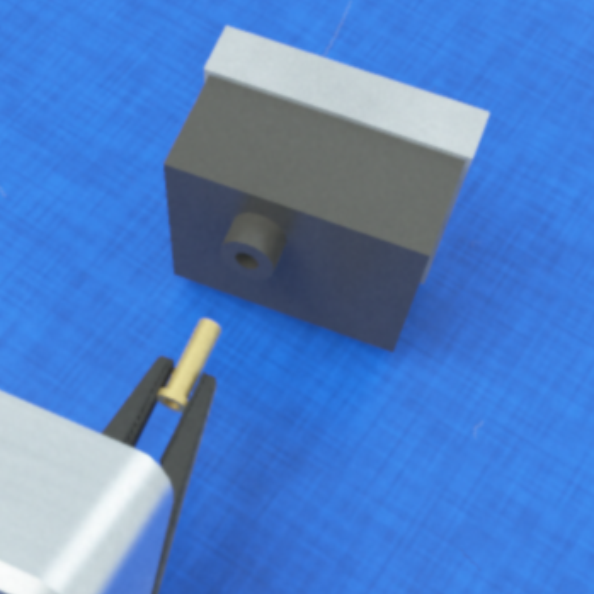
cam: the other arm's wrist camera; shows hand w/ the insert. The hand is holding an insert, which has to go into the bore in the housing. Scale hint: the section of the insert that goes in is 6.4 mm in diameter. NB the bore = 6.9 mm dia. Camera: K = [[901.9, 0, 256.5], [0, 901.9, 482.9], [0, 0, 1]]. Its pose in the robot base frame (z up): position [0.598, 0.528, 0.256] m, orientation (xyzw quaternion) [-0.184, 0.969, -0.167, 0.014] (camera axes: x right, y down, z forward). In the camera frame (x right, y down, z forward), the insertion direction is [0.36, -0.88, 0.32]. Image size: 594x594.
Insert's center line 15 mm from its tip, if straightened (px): x=188, y=374
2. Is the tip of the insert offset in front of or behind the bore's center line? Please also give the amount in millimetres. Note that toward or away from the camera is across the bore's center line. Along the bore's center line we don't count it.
In front, 2.0 mm
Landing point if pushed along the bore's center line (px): x=243, y=254
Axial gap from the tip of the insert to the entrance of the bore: 23.3 mm
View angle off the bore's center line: 59°
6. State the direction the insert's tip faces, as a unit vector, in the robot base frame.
[-0.04, -1.00, 0.03]
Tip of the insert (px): x=210, y=325
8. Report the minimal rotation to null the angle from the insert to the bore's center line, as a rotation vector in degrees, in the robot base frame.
[2, 0, 2]
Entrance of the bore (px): x=246, y=260
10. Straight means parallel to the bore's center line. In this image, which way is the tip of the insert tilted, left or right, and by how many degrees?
Right, 2 degrees
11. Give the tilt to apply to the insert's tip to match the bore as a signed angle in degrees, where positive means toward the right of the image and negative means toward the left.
-2°
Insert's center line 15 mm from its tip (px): x=186, y=374
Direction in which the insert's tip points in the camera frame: [0.39, -0.87, 0.29]
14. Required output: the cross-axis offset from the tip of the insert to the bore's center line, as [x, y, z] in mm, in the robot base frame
[-1.1, 0.0, -2.3]
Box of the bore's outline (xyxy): [235, 252, 258, 269]
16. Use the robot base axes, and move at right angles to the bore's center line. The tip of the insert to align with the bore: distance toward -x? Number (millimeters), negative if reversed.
1.1
